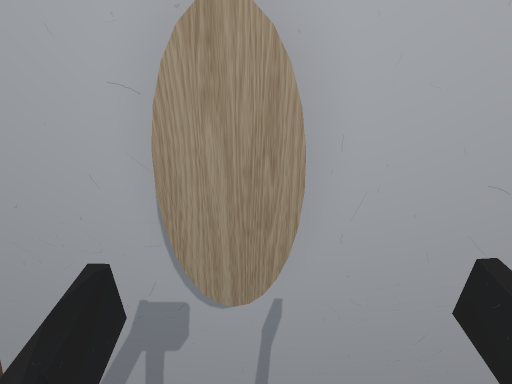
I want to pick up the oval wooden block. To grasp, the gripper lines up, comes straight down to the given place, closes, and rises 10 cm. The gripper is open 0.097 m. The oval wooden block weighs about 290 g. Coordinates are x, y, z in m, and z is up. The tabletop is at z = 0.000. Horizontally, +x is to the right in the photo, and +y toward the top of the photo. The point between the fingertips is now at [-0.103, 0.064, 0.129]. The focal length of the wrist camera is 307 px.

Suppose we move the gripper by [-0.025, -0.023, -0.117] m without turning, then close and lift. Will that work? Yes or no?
Yes

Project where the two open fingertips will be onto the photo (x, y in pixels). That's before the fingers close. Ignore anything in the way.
[156, 177] and [306, 175]

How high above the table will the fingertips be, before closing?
0.013 m

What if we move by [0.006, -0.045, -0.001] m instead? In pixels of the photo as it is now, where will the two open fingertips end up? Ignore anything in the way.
[165, 379] and [436, 375]
